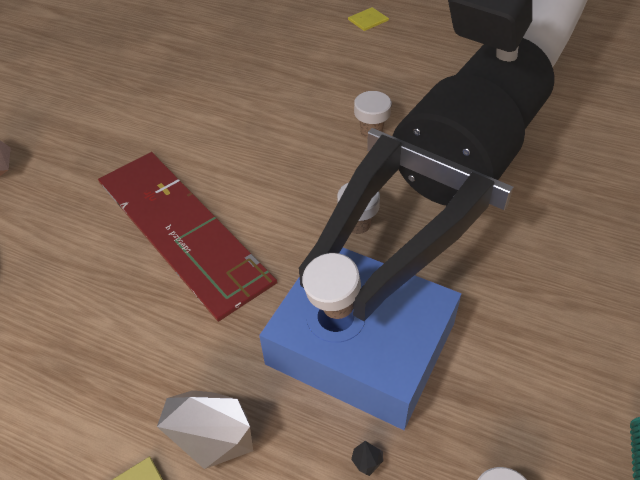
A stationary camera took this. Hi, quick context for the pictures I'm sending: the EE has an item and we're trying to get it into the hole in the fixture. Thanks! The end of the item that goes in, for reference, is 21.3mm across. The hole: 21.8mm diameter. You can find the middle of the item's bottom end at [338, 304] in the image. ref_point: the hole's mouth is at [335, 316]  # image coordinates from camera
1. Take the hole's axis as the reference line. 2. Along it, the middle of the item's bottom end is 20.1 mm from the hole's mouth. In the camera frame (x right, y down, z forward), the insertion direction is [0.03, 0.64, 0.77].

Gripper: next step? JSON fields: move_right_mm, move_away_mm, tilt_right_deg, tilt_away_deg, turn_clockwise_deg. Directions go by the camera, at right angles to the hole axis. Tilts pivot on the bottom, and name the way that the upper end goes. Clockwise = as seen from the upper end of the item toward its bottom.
{"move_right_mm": -1.6, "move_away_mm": 5.3, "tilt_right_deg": 7, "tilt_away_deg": 6, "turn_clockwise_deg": 0}
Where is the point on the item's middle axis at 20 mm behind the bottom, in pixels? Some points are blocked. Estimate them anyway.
[333, 286]
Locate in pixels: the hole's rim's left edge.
[317, 316]
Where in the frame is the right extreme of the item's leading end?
[354, 303]
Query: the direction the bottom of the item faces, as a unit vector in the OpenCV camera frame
[0.16, 0.54, 0.83]
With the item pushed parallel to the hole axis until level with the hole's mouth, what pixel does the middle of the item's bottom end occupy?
[338, 323]
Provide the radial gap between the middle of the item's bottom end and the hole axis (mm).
5.5
